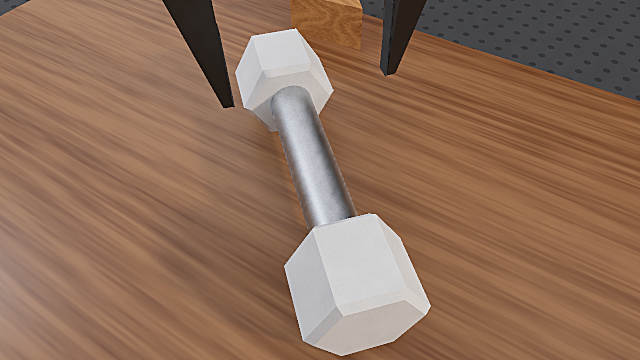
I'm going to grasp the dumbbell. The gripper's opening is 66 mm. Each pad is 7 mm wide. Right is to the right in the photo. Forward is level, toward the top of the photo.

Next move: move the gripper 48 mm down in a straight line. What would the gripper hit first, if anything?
Nothing
